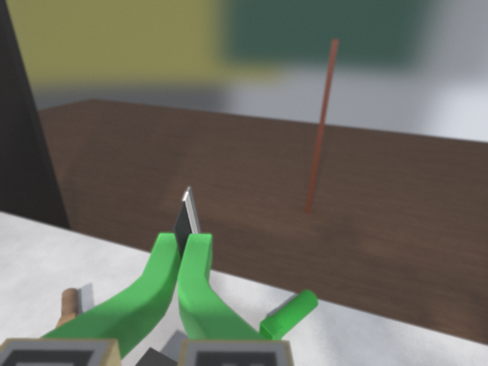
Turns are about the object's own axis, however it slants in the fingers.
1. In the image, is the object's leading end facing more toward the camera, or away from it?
Away
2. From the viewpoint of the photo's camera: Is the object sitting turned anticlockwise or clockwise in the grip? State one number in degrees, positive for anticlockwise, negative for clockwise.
+10
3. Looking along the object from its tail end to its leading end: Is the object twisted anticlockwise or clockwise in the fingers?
Anticlockwise
